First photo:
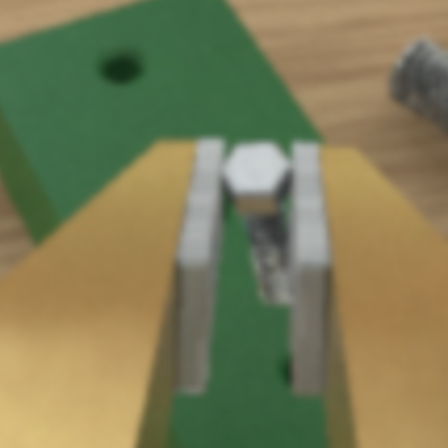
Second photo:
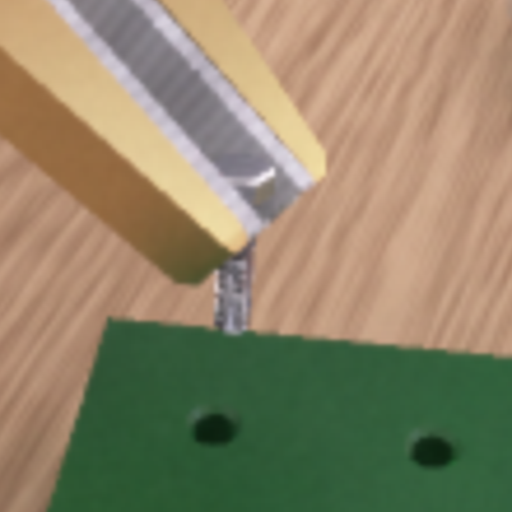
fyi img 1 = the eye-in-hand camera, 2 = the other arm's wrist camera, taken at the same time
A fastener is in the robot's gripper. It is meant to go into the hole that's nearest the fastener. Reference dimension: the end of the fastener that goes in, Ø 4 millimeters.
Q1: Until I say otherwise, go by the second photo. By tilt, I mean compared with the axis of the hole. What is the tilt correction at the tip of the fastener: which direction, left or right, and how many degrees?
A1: Right, 3°

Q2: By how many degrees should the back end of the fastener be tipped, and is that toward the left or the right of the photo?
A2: 3°, toward the left.

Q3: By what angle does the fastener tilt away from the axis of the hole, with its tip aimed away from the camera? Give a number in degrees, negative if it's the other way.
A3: -8

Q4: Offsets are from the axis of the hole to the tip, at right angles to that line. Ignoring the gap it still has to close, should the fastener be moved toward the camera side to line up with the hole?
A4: Yes

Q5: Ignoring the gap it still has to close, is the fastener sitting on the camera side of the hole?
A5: No
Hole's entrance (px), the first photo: (306, 366)
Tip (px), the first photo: (279, 290)
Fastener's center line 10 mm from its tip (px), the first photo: (267, 231)
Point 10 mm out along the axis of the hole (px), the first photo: (310, 311)
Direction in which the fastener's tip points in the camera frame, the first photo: [0.06, 0.63, 0.77]
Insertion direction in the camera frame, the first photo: [-0.09, 0.66, 0.74]
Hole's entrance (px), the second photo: (214, 424)
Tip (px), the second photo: (231, 324)
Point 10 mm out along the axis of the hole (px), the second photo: (212, 361)
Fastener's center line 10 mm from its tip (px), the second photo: (236, 247)
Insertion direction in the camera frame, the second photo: [-0.01, 0.77, 0.64]
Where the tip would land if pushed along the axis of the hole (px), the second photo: (232, 408)
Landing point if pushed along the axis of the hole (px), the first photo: (275, 364)

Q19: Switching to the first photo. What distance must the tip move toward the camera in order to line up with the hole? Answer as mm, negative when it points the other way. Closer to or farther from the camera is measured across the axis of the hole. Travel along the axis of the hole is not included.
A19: 0.0
